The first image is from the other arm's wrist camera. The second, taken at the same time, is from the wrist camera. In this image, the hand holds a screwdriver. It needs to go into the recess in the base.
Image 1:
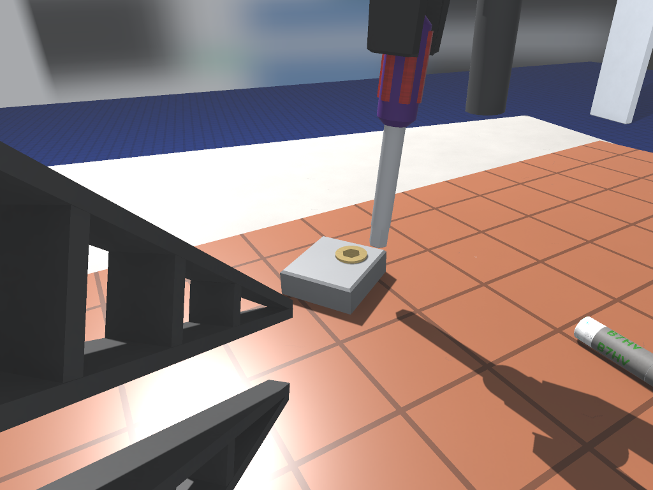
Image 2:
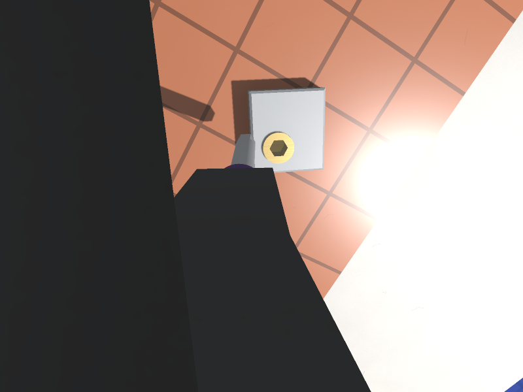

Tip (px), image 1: [377, 244]
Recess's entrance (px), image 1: [351, 253]
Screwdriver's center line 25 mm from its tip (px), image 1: [384, 195]
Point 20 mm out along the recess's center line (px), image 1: [351, 218]
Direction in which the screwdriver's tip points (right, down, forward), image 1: [-0.08, 0.88, 0.46]
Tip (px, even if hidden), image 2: [246, 141]
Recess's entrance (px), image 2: [278, 148]
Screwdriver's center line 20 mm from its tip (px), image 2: [244, 153]
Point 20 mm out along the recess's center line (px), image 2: [284, 156]
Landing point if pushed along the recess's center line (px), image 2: [244, 137]
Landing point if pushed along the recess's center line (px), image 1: [377, 266]
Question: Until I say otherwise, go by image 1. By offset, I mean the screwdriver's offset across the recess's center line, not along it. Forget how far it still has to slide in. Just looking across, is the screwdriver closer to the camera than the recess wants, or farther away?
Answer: closer
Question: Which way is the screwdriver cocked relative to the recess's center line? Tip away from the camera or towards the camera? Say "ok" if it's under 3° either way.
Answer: ok
